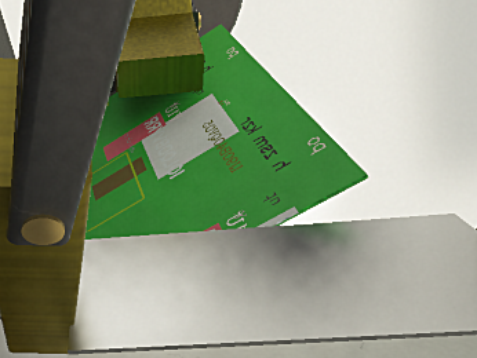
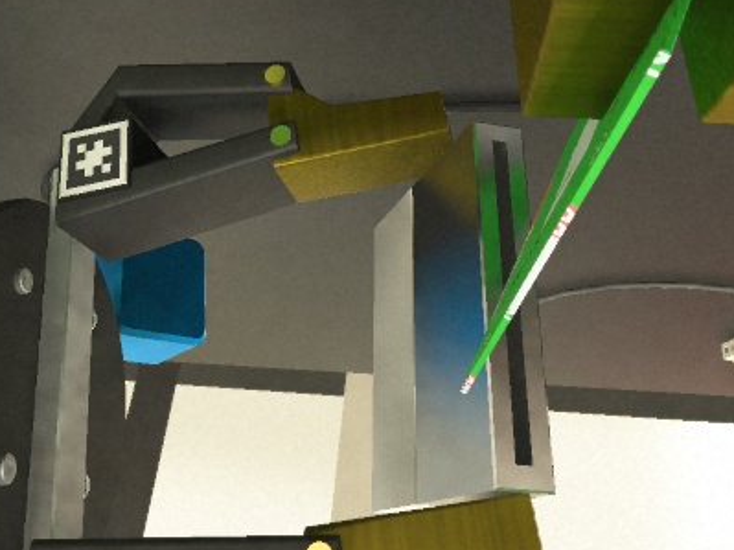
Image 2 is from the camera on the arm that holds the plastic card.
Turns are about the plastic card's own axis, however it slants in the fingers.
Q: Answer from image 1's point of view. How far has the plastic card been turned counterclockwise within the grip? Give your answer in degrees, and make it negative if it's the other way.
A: 27
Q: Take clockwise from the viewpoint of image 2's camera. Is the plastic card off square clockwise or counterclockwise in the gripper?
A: clockwise
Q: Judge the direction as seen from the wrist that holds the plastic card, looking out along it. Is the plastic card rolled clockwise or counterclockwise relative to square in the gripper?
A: clockwise
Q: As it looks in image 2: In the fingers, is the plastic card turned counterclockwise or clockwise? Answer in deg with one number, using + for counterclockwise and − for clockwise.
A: -27
